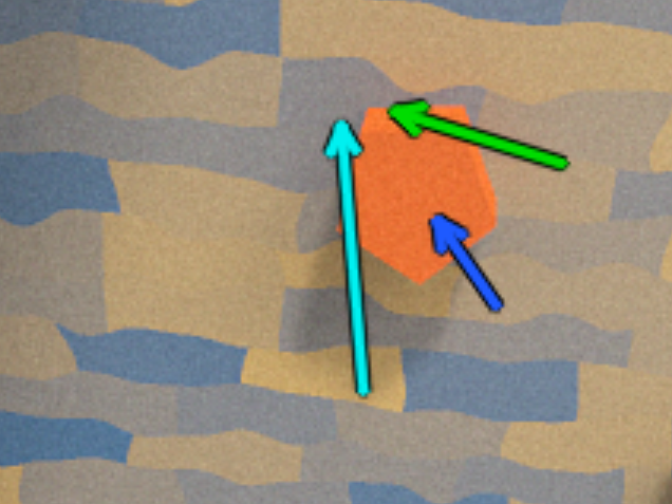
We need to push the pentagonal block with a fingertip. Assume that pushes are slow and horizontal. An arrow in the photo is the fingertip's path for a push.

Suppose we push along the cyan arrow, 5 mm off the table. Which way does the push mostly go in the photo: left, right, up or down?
up

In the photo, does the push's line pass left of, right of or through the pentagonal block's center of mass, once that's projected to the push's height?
Left of it

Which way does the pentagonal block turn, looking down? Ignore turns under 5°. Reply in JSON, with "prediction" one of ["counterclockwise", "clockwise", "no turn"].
{"prediction": "clockwise"}
